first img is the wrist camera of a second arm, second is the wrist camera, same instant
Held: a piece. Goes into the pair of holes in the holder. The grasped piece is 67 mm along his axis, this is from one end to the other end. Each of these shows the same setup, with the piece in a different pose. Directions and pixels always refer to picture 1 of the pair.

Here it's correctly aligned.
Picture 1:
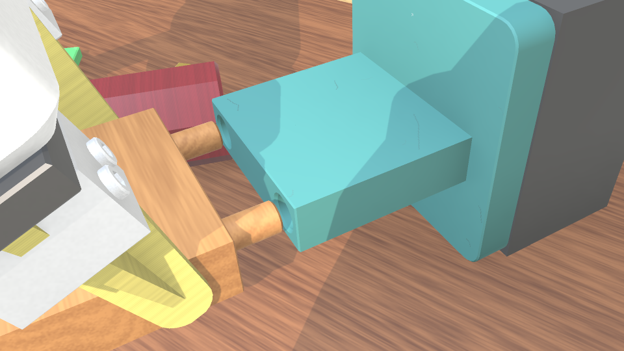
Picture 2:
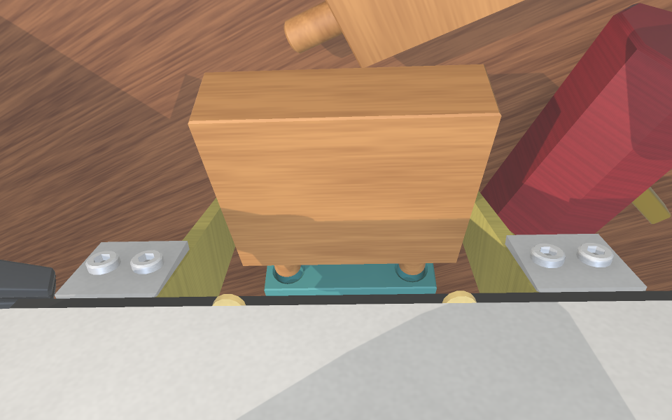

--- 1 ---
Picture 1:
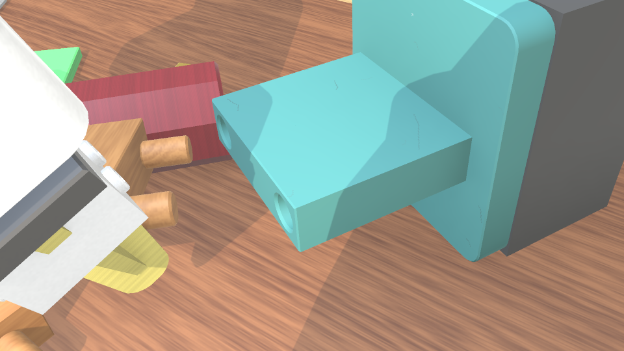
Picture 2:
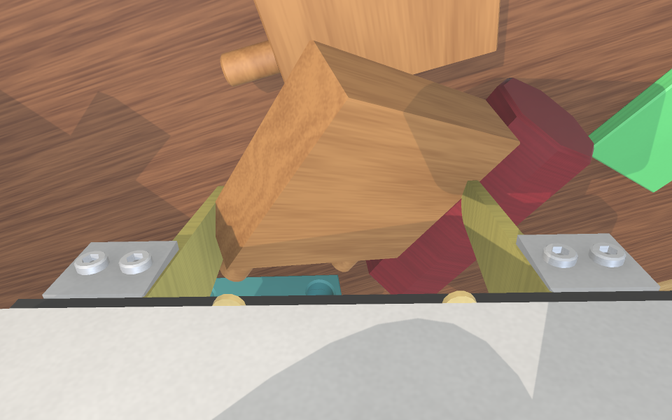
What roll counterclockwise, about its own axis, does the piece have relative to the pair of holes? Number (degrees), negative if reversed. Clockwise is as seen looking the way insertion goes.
17
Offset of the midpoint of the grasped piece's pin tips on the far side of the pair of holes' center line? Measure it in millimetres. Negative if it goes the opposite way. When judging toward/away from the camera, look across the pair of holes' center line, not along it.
5.9
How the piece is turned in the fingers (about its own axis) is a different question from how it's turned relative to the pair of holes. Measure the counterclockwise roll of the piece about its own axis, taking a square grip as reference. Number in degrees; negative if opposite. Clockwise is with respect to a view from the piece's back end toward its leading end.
29
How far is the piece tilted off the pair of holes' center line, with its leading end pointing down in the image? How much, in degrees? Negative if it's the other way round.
12
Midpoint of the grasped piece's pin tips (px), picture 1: (183, 175)
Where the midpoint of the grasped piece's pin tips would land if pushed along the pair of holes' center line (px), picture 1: (240, 154)
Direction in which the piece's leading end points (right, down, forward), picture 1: [0.99, -0.14, 0.05]

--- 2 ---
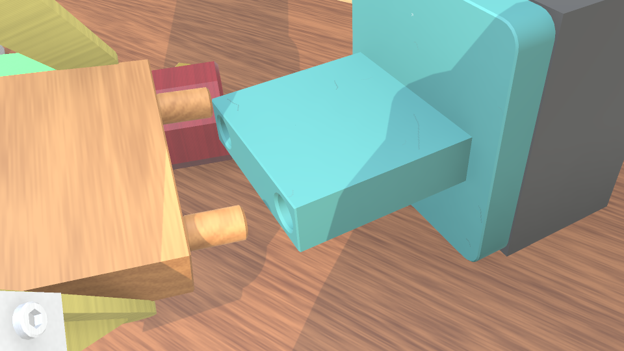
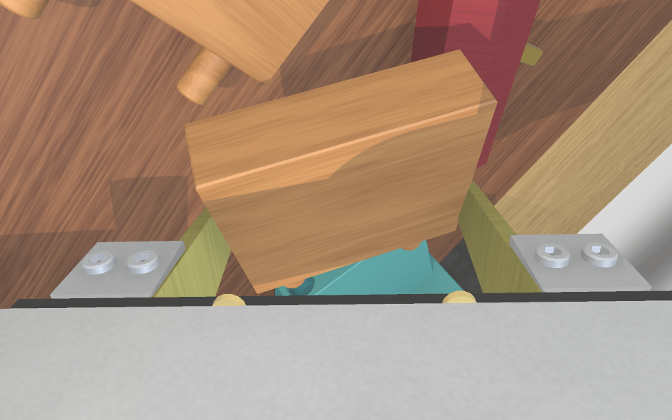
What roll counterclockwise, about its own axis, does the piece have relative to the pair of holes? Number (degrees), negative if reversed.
-16
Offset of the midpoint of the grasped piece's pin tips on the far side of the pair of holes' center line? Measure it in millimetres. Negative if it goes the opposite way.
-5.6
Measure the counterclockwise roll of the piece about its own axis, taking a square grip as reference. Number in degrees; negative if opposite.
18
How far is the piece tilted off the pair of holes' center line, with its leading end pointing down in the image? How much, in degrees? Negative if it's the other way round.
10
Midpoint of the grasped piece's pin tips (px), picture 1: (226, 157)
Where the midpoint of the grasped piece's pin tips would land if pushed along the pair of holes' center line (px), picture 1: (249, 149)
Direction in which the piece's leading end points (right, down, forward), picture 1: [0.95, -0.17, 0.27]
